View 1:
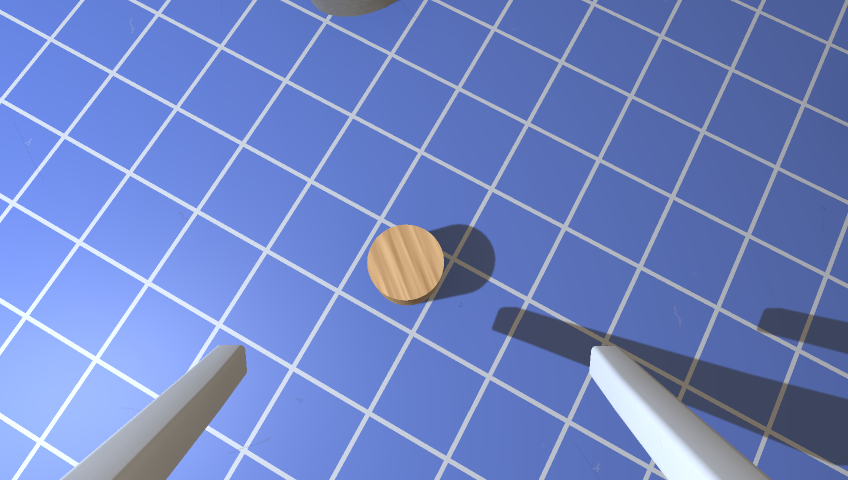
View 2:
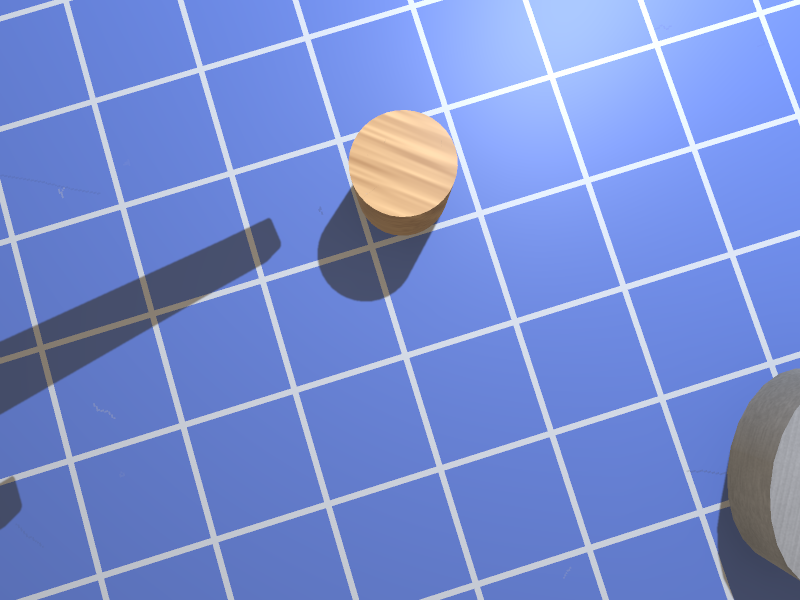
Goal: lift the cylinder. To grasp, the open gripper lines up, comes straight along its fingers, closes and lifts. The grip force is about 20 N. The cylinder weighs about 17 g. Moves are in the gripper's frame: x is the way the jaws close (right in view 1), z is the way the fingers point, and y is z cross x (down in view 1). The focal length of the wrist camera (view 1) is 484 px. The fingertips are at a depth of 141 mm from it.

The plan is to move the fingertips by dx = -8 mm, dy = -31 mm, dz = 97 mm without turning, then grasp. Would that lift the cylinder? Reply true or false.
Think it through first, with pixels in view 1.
Open fingertips: (296, 204) and (508, 205)
Their height above the table: 26 mm
Way in: clear.
Between the pads: nothing. They close 3 mm to the side of it.
Answer: false

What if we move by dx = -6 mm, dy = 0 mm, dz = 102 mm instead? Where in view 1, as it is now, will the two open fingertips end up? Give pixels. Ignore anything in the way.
(306, 264) and (508, 265)

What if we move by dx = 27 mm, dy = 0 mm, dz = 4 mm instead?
(342, 354) and (675, 354)

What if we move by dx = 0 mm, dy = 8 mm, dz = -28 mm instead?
(207, 444) and (627, 444)

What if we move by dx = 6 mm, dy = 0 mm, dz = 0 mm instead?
(268, 360) and (611, 361)
